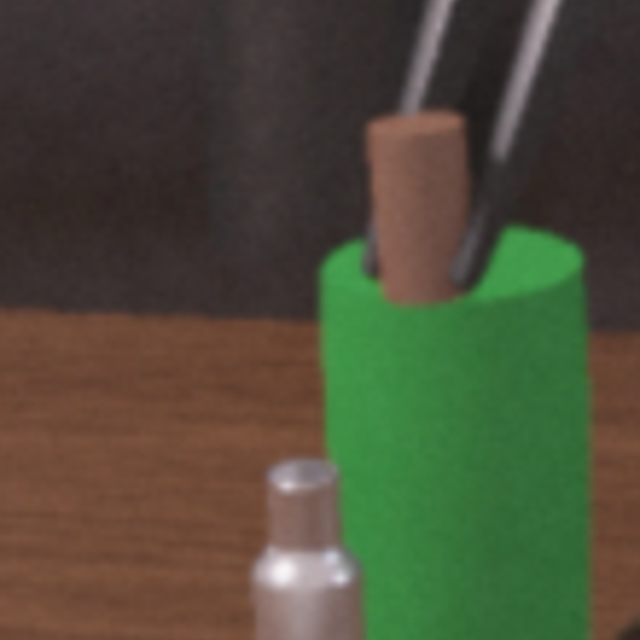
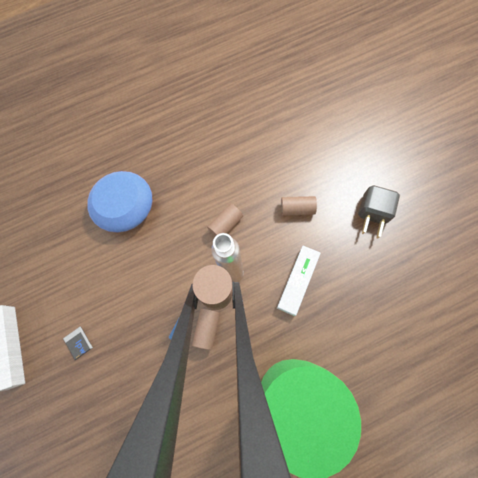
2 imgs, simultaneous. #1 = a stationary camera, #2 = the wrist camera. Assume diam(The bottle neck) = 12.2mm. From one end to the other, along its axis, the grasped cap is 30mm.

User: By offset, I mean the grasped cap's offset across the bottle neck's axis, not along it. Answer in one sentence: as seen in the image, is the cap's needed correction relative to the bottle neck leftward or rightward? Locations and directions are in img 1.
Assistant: Its needed correction is leftward.
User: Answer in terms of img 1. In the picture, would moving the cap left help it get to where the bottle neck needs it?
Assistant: Yes
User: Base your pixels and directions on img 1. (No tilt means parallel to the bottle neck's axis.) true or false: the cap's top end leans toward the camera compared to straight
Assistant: false
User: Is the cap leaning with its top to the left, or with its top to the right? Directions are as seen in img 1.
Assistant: Top to the left
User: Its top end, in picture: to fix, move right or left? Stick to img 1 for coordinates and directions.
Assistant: right
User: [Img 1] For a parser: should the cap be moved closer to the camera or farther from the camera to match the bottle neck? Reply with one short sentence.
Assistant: It should be moved closer to the camera.
